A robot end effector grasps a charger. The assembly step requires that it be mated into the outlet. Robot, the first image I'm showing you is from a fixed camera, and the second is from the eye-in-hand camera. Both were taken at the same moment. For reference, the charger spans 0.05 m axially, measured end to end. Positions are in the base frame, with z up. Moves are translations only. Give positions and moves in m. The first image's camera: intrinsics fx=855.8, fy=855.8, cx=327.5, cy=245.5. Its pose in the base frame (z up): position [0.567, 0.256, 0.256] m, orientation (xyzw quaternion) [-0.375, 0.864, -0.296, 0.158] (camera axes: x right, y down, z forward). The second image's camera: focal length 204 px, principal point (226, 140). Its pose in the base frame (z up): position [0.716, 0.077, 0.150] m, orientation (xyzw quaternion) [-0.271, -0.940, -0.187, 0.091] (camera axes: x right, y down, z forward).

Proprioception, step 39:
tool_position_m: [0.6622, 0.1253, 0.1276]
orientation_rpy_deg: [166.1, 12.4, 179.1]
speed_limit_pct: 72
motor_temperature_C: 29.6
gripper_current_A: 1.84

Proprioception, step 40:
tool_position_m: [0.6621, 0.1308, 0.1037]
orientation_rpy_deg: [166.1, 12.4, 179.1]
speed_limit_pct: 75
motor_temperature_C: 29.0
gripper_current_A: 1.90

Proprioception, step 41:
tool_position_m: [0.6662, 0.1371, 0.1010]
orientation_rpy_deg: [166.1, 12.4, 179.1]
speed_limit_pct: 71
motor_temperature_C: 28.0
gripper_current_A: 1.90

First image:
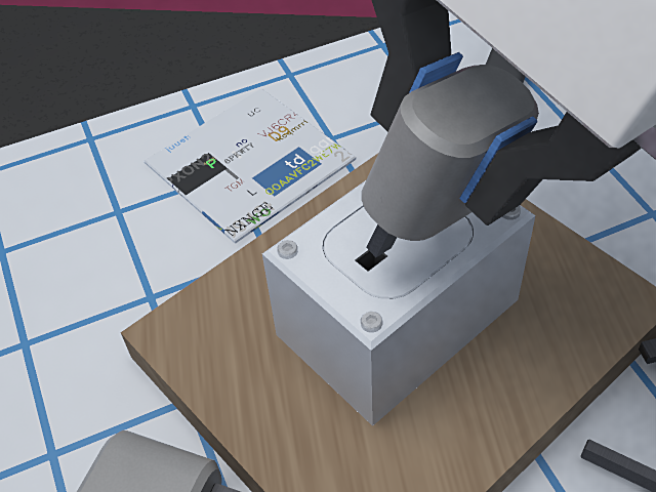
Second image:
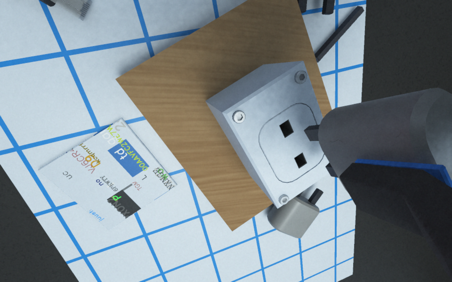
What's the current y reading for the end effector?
0.1371
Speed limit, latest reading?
71%
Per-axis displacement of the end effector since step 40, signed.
[0.0041, 0.0063, -0.0027]
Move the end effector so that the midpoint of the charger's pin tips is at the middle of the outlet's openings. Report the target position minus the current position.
[0.0063, -0.0039, -0.0108]
